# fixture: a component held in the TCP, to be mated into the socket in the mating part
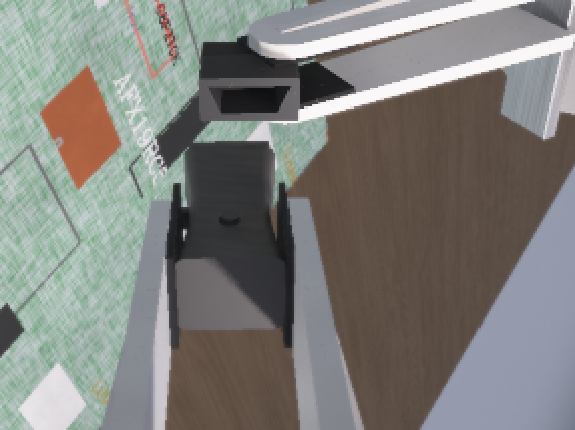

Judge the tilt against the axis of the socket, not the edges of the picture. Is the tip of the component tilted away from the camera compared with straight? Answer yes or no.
yes
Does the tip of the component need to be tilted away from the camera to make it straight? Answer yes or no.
no
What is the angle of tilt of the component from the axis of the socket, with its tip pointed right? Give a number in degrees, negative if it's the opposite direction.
-1.0
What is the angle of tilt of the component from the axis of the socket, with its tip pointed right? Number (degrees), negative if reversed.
-1.0
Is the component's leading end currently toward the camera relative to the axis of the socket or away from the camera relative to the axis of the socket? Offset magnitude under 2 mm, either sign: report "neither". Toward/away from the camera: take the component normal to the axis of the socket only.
neither
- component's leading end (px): (229, 151)
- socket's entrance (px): (249, 100)
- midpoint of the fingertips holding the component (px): (230, 225)
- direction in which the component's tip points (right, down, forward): [-0.01, -0.48, 0.88]
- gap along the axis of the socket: 28.0 mm
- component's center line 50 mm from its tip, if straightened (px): (225, 283)
